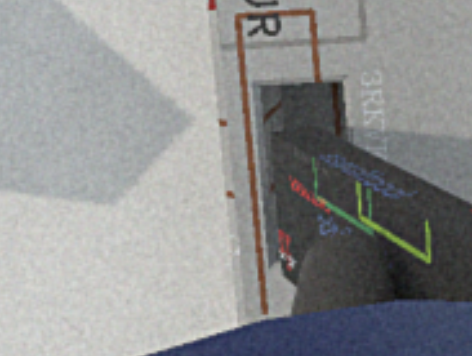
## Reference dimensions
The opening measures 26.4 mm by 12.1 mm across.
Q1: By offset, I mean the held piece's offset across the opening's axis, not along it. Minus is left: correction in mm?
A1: 1.1 mm
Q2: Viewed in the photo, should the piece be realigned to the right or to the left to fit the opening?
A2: Right
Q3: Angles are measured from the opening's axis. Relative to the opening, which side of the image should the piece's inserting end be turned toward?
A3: Right
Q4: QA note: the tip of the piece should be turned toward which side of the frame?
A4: Right
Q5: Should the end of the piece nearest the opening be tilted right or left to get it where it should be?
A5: right
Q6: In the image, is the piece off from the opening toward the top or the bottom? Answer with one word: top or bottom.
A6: bottom
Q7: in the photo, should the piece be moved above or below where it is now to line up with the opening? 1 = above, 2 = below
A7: 1
